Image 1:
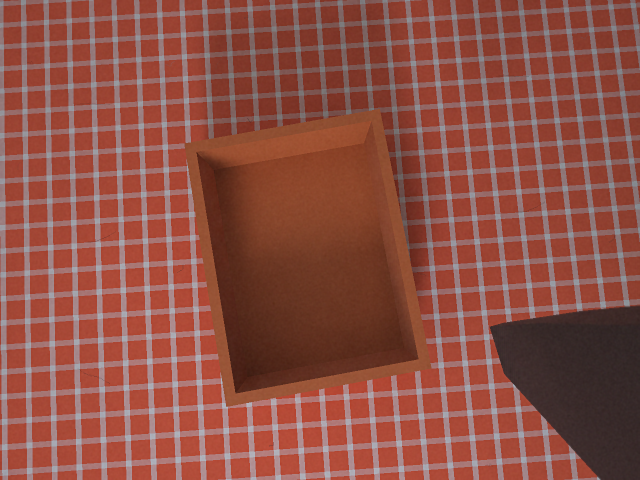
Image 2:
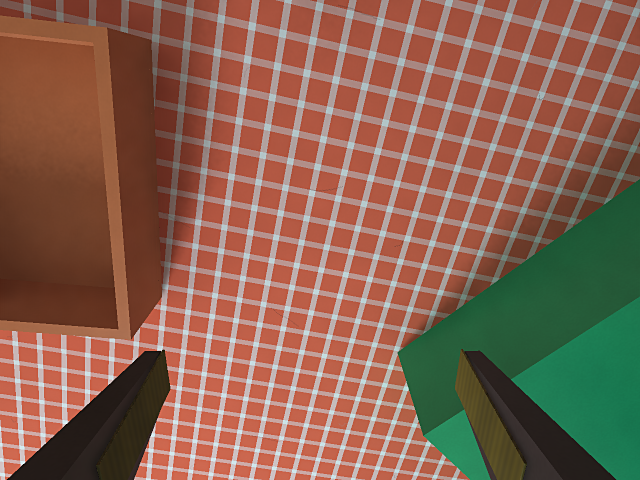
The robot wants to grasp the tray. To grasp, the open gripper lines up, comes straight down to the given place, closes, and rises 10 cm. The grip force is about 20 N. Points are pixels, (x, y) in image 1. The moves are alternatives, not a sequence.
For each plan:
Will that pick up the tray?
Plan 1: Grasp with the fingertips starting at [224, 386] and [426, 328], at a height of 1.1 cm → Yes.
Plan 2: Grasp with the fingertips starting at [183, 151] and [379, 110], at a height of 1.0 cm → Yes.
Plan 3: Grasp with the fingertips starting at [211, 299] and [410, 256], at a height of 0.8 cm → Yes.
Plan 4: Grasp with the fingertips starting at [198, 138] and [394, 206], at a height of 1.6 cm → No.
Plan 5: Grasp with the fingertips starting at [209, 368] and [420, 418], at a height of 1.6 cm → No.
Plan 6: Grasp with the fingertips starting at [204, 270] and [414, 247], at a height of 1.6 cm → Yes.
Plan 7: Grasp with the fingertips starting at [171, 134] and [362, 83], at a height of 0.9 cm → No.
